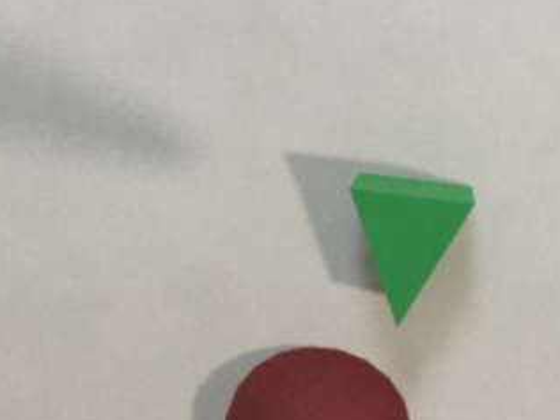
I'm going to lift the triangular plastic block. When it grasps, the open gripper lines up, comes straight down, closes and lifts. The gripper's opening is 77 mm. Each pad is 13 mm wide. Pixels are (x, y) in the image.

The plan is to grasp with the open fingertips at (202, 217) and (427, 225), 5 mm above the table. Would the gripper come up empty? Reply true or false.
true
